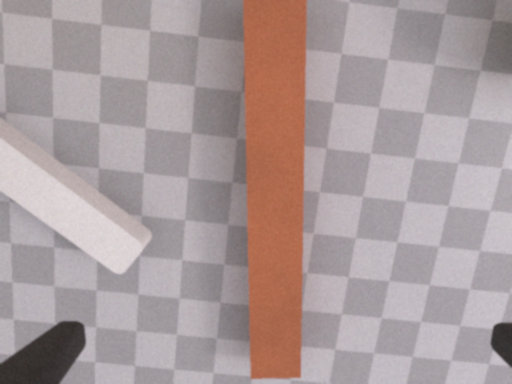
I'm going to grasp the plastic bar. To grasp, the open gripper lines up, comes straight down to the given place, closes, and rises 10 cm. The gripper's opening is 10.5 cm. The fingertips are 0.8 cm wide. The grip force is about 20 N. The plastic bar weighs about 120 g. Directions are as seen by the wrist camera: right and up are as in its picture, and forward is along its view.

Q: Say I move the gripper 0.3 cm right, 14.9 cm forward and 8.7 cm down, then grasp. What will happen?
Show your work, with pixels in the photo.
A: Open fingertips: (194, 380) and (354, 380)
Their height above the table: 0.8 cm
Way in: clear.
Between the pads: nothing. They close 0.7 cm to the side of it.
Answer: The fingers miss it, and close on air.
